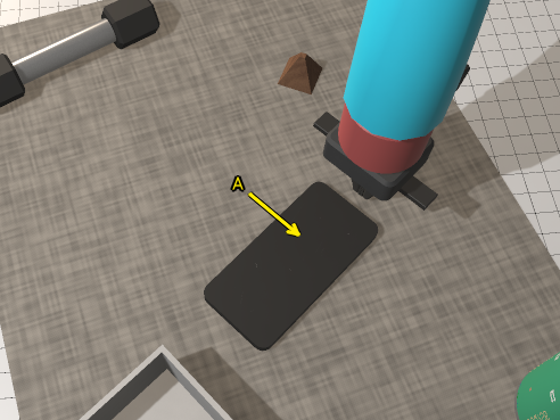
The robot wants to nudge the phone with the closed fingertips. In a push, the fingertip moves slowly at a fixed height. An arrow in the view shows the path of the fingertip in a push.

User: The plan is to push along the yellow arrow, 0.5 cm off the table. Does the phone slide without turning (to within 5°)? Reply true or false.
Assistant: false
